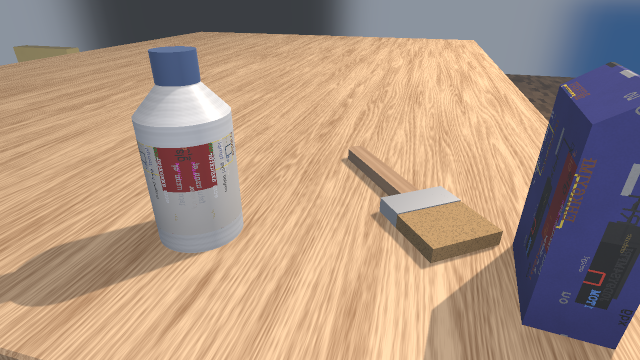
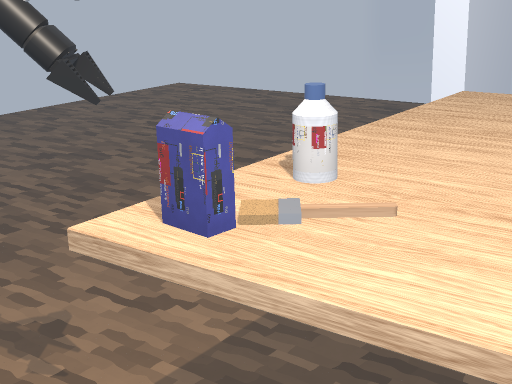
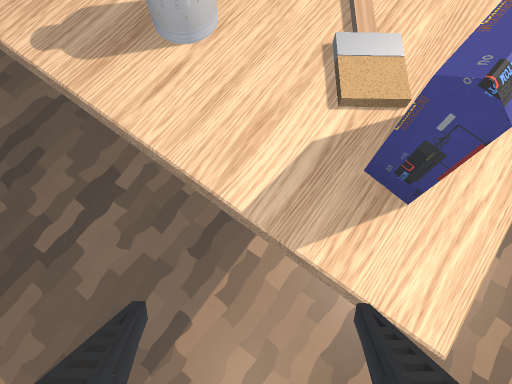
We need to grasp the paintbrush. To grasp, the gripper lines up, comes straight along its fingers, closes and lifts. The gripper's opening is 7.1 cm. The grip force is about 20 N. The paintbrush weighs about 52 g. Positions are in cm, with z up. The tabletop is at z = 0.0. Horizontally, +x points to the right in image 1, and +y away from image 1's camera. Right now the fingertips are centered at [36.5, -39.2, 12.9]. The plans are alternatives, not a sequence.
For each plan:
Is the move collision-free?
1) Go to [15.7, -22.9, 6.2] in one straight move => Yes.
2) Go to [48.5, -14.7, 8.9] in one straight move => No.
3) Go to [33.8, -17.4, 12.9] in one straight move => Yes.
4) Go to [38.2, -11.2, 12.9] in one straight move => Yes.
